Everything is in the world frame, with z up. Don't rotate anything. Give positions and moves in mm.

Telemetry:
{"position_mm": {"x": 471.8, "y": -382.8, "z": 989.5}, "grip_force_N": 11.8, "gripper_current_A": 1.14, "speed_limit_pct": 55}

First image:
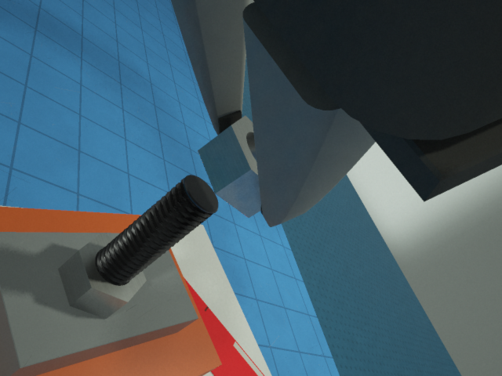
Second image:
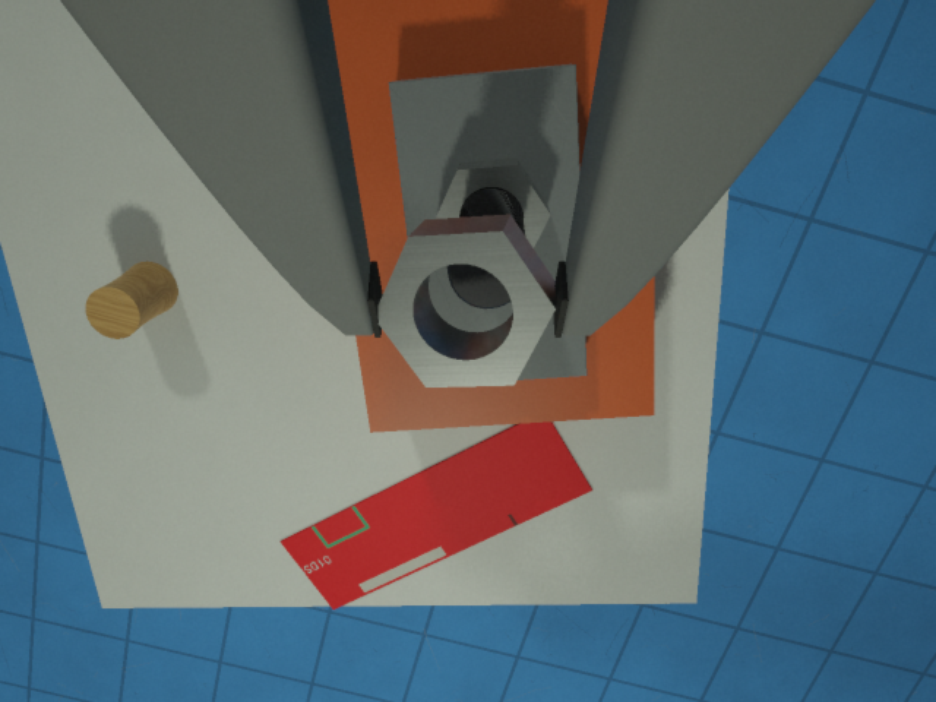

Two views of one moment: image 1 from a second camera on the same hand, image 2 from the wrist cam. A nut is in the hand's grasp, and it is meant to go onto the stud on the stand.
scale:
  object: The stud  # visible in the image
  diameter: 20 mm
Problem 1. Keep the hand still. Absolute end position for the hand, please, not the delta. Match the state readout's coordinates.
{"x": 471.8, "y": -382.8, "z": 989.5}
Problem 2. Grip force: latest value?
11.8 N
